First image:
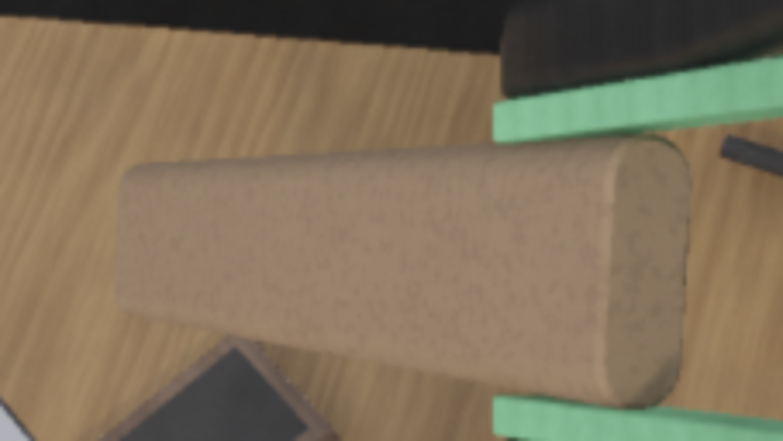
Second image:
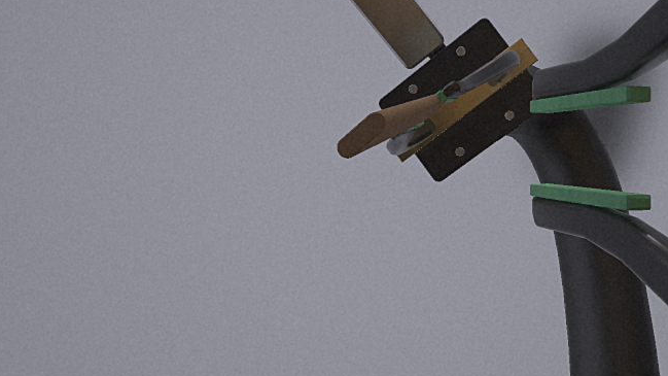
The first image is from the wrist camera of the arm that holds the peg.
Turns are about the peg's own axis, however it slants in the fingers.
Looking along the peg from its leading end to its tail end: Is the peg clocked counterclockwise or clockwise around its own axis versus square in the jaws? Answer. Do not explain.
Counterclockwise
